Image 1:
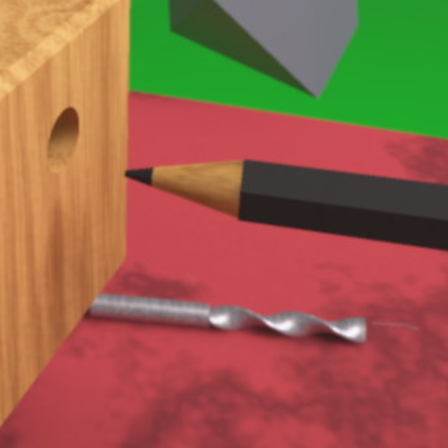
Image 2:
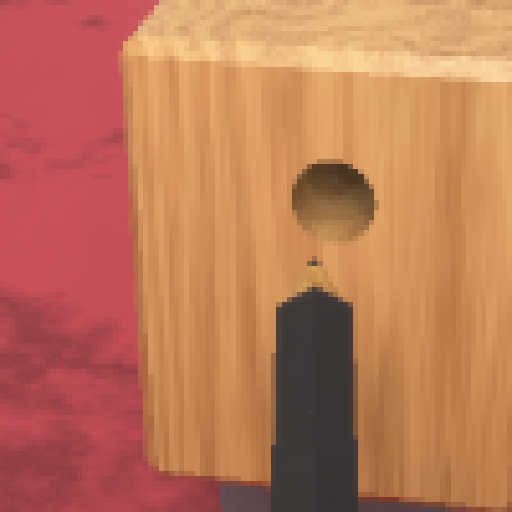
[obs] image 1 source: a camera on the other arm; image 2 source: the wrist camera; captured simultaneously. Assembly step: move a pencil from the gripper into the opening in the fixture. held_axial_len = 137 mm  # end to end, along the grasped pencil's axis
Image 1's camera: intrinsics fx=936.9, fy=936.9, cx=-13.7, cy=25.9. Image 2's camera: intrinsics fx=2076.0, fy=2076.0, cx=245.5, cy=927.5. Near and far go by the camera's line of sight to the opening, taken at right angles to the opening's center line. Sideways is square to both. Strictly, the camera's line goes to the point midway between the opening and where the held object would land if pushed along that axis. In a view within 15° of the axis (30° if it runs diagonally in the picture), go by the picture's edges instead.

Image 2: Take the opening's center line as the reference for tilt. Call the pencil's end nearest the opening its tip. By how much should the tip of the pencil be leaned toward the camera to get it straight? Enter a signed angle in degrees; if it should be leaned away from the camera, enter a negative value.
7°
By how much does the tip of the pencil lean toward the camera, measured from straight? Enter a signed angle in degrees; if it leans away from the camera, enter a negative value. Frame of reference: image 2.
-7°
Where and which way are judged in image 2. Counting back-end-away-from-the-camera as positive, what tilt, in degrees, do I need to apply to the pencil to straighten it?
7 degrees
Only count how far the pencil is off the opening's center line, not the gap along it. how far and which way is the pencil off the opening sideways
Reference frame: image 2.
1.4 mm right
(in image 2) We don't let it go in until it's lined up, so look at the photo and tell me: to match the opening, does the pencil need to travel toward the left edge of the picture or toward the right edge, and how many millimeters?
Toward the left edge, 1.4 mm
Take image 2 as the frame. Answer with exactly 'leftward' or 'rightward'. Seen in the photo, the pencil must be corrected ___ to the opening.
leftward
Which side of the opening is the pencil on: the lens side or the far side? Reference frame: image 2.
the far side
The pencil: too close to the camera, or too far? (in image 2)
Too far
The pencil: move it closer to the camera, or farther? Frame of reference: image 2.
Closer
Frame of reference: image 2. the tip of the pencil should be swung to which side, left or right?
right
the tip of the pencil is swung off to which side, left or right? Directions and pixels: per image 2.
left
